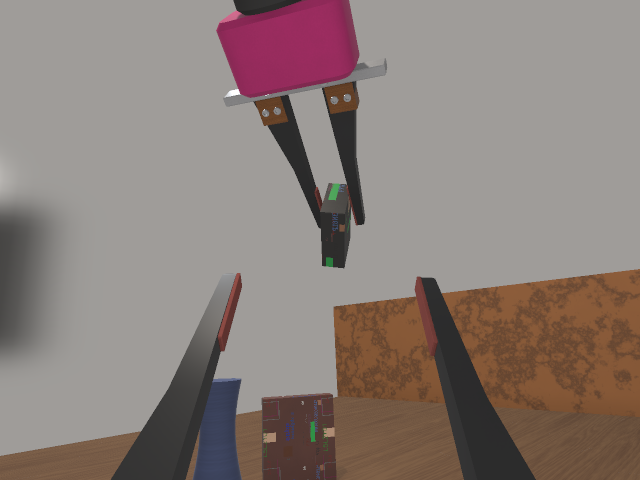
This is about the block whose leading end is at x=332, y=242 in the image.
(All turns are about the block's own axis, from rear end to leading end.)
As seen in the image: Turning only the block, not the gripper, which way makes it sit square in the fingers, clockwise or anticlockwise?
anticlockwise
